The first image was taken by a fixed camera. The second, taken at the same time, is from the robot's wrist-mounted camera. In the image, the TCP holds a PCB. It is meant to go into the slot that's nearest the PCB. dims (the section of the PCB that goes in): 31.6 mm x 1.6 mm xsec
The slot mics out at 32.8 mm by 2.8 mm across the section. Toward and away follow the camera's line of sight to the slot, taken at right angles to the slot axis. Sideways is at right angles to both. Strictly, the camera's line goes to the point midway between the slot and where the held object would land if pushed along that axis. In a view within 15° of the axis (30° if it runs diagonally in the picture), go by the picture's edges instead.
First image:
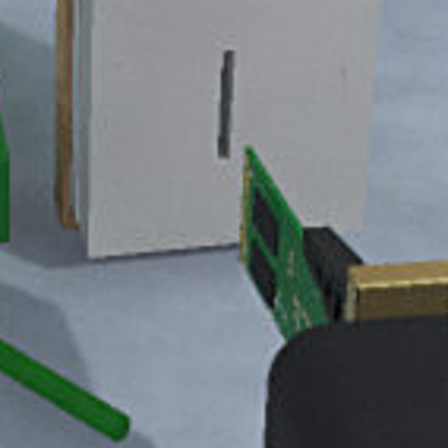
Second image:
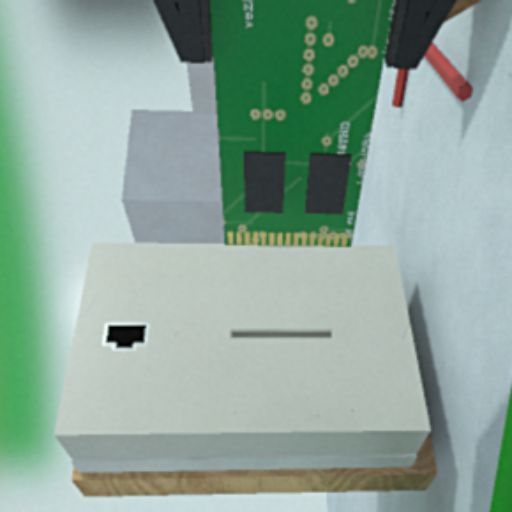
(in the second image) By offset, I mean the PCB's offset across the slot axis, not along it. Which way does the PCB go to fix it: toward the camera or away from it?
Away from the camera, 6 mm.
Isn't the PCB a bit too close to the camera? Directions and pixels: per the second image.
Yes
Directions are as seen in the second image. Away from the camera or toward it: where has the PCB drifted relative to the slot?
Toward it
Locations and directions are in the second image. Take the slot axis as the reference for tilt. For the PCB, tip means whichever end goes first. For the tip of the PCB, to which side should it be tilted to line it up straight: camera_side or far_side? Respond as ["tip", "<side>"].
["tip", "far_side"]
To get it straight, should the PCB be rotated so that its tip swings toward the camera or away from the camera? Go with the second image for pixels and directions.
Away from the camera
